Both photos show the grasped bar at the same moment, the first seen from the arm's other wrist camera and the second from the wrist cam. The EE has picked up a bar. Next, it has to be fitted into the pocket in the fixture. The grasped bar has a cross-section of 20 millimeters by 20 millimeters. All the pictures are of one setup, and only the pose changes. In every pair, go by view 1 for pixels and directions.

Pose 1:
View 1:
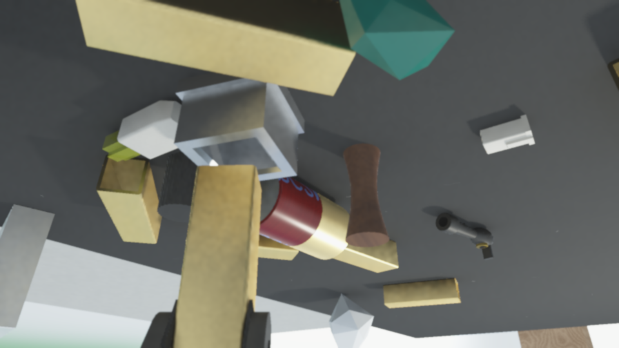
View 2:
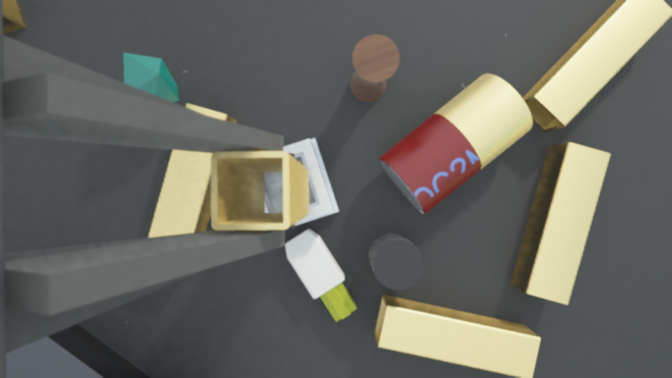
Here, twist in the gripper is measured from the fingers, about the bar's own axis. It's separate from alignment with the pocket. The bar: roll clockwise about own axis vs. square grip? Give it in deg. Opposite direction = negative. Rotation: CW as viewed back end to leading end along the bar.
0
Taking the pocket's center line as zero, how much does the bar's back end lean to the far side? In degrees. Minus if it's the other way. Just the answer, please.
-1
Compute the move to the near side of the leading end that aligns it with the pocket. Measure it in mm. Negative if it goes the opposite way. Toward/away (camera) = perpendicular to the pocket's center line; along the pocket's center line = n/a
1.3
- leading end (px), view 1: [230, 179]
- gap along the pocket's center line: 7.5 mm

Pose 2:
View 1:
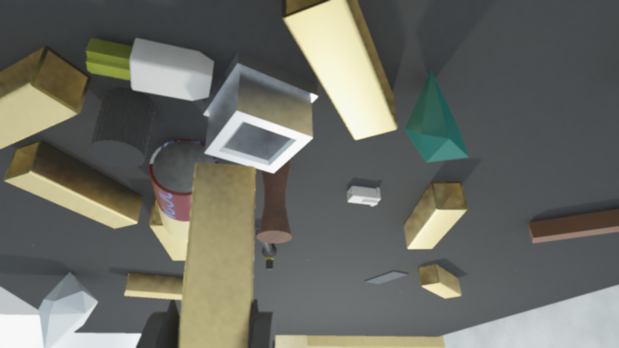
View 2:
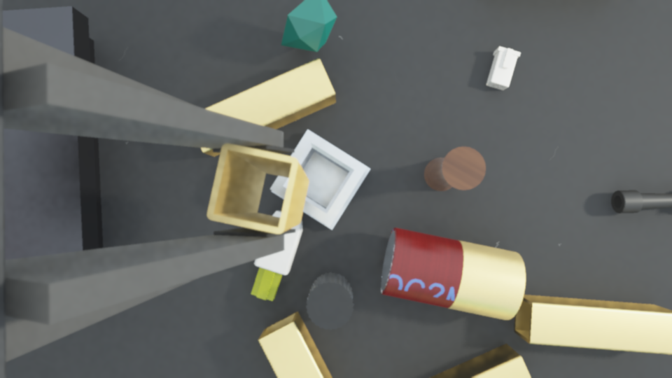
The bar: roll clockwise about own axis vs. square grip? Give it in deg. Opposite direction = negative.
12
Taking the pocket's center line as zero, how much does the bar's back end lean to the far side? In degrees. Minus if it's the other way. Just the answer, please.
2
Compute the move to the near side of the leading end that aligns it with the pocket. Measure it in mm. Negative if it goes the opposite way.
-12.6
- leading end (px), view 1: [224, 177]
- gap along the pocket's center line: 23.1 mm

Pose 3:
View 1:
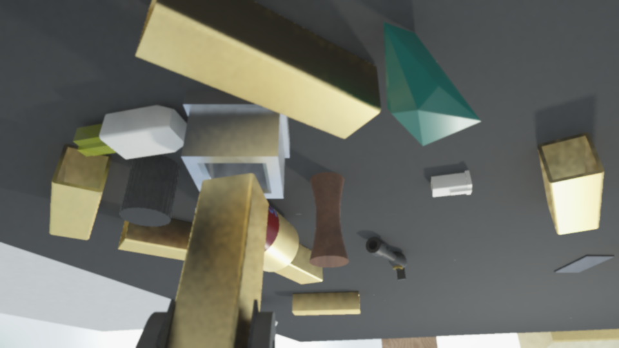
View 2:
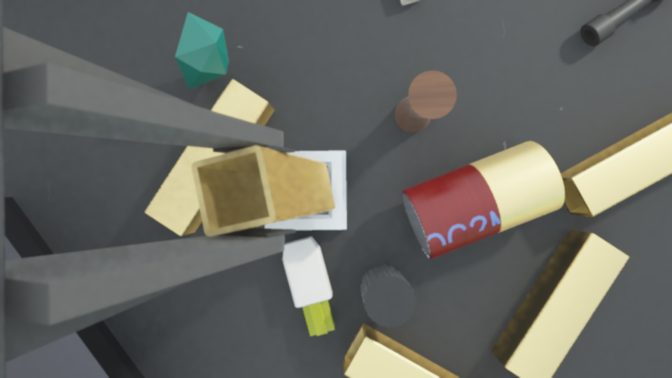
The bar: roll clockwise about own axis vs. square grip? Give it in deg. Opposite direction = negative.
-12
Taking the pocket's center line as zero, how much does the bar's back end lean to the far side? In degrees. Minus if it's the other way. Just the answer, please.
-12
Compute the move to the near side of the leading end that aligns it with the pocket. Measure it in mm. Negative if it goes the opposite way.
2.2
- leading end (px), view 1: [236, 193]
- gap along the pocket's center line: 4.8 mm

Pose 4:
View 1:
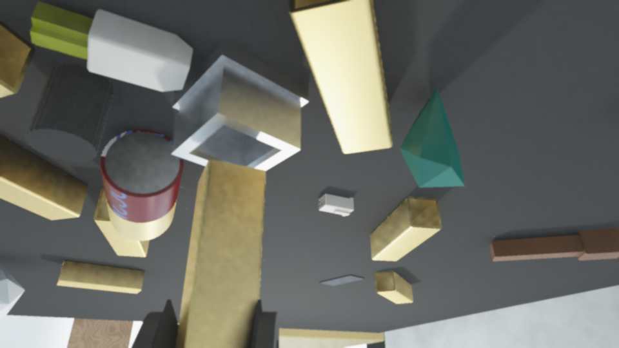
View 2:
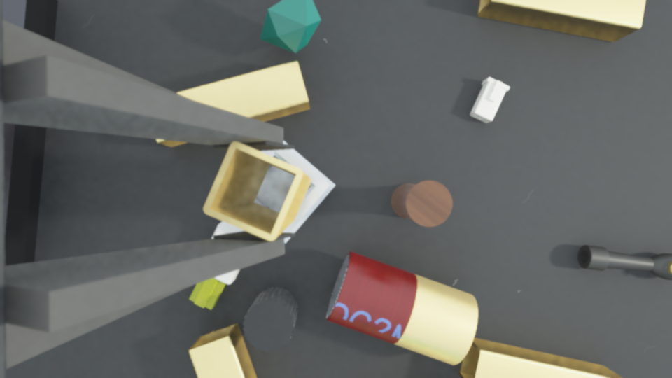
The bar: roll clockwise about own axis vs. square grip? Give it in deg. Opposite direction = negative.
24
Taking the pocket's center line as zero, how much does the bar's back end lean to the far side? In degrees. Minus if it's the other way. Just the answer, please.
0
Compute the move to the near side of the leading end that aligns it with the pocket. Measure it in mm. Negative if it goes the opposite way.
2.9
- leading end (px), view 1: [231, 177]
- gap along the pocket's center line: 8.9 mm

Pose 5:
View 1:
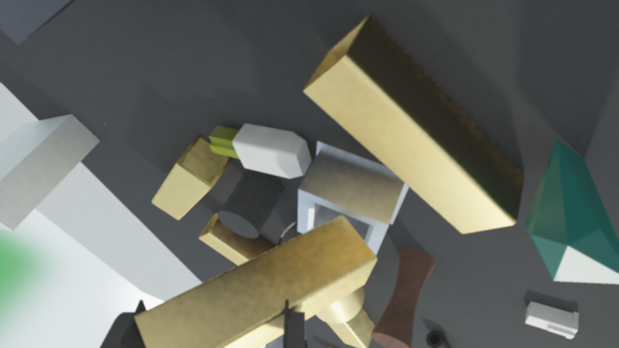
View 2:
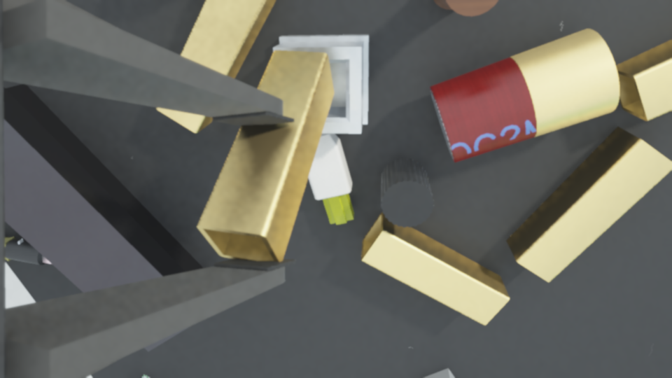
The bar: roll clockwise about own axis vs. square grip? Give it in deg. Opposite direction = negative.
13
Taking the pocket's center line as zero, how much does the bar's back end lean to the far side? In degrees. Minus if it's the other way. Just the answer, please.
-8
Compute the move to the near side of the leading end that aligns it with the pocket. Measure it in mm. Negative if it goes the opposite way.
-4.3
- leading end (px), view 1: [352, 250]
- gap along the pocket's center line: 7.5 mm
